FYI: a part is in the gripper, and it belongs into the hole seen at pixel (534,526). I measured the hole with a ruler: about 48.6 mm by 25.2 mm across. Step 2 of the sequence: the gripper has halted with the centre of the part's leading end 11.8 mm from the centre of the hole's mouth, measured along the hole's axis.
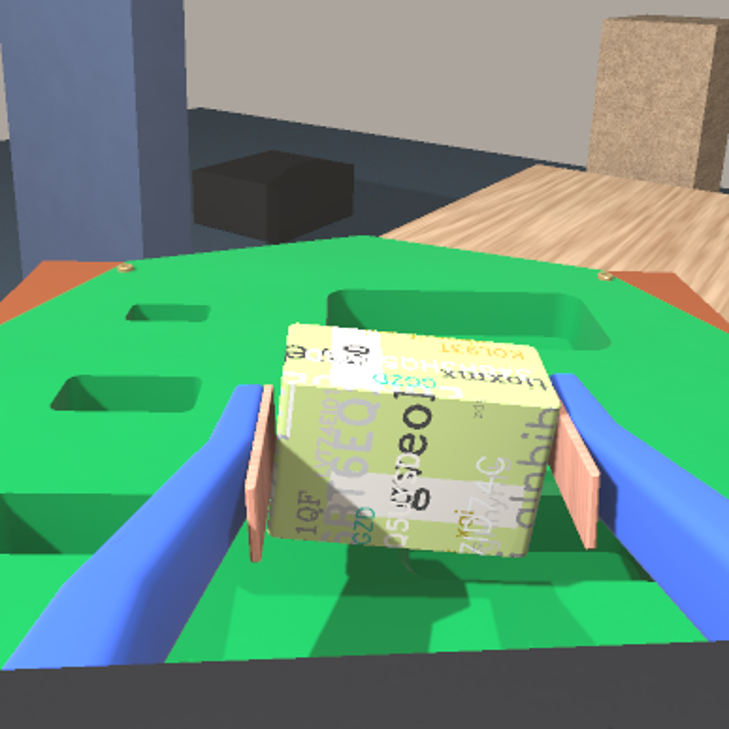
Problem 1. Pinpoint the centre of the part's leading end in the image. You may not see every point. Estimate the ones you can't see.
(395, 508)
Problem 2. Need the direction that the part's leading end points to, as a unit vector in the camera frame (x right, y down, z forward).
[-0.12, 0.94, 0.33]
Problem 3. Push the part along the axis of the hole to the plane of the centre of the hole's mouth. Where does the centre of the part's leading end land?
(392, 565)
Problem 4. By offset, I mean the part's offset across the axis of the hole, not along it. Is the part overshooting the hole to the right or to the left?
left
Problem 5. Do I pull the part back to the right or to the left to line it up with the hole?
right
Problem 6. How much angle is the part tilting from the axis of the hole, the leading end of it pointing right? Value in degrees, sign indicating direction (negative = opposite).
-6
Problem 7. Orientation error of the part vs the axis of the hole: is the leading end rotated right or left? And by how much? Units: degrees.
left, 6°
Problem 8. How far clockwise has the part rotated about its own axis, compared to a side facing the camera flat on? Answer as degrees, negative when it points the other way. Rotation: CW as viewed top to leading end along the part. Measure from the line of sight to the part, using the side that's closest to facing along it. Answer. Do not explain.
-9
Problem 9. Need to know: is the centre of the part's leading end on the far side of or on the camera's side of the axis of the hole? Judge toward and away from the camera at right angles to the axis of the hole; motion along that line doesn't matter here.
camera's side
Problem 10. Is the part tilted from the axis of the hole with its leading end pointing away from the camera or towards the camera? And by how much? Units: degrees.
away, 2°
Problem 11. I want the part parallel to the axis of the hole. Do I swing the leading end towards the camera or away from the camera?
towards
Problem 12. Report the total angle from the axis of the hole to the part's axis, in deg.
6°
